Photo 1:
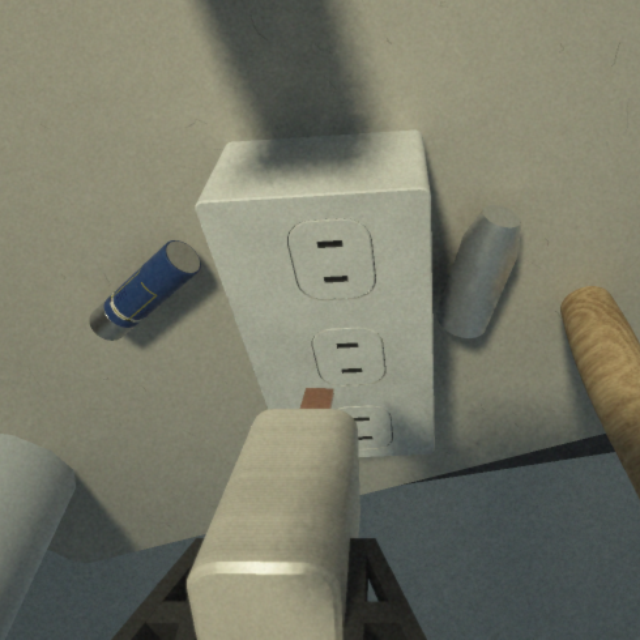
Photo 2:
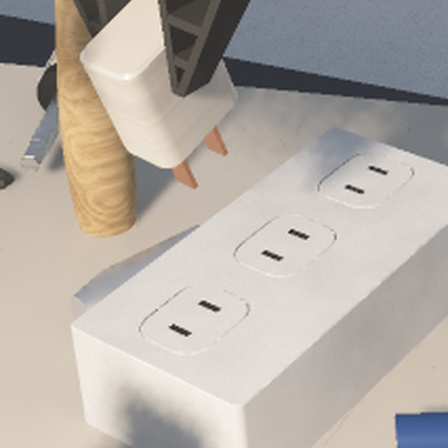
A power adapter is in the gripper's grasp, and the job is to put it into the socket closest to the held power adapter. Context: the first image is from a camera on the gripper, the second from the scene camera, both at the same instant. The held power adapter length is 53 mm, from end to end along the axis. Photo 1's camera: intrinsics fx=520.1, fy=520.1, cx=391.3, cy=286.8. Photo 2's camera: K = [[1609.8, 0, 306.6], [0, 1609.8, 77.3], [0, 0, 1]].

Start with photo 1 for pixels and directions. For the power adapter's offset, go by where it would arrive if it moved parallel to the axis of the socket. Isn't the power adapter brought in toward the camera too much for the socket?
No

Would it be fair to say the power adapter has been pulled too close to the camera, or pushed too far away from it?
pushed

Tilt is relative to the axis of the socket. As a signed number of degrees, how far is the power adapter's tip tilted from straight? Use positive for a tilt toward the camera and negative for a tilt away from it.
-19°

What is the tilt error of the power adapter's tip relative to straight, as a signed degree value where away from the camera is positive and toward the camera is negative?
+19°

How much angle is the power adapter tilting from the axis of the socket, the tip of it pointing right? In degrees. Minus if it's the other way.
4

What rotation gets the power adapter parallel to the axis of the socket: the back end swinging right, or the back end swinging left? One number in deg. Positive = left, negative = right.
-4

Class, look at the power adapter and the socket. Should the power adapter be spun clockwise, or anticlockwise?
anticlockwise

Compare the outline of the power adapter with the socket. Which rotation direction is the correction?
Counterclockwise

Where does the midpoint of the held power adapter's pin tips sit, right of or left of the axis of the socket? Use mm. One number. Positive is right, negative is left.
1

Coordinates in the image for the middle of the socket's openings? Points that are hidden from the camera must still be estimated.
[333, 262]

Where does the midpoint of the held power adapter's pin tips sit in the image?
[321, 413]

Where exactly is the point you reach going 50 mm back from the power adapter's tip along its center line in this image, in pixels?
[274, 623]

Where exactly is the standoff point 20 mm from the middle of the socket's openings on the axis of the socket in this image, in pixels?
[327, 310]

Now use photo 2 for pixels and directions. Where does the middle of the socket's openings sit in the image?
[195, 318]

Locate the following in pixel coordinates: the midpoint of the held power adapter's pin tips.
[203, 168]

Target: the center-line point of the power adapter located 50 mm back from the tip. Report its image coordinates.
[143, 39]

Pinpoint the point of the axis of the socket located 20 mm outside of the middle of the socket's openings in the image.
[188, 260]

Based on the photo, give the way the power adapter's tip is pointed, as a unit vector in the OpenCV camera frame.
[0.25, 0.67, 0.70]

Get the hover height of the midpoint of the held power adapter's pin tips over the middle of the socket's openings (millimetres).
45 mm

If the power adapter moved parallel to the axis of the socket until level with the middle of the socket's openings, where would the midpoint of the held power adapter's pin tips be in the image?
[217, 302]

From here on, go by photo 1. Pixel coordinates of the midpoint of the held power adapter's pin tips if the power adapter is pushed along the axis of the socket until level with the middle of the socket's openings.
[335, 285]
